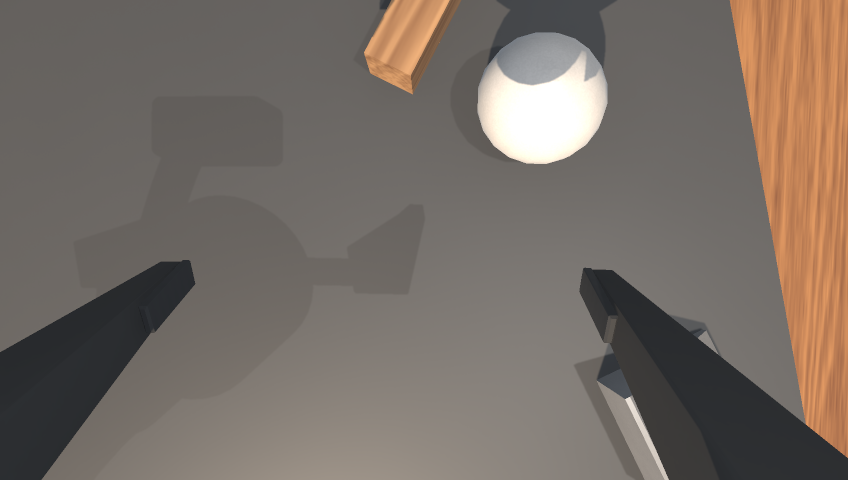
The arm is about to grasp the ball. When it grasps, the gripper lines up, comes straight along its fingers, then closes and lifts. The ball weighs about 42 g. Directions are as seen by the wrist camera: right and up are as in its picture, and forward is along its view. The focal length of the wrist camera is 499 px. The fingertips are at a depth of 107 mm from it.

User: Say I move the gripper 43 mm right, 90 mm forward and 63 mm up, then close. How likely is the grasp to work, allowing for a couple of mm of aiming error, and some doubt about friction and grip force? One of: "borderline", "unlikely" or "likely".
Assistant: likely

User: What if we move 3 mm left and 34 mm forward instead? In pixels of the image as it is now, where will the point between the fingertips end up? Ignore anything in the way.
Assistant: [384, 266]

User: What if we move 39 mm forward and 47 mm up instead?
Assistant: [396, 106]

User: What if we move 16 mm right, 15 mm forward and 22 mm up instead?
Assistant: [457, 180]

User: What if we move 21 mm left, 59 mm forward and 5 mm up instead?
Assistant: [335, 246]
